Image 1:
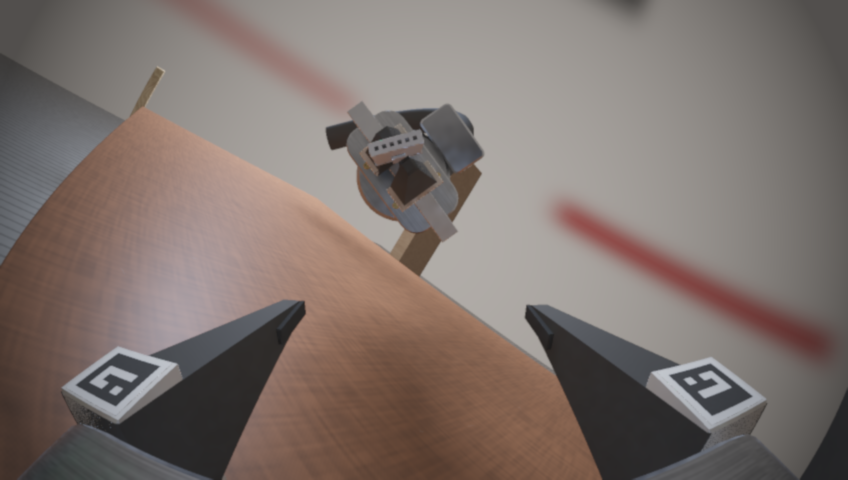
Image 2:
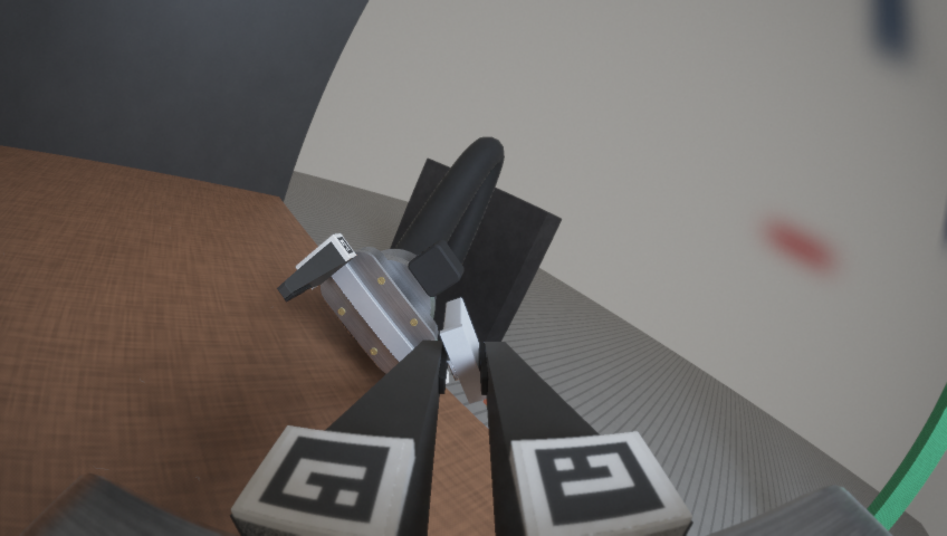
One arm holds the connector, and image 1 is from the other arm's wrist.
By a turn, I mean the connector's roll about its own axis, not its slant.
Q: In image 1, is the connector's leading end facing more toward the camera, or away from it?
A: toward

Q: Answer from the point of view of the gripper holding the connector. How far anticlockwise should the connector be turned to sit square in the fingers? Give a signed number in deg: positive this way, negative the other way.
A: -21
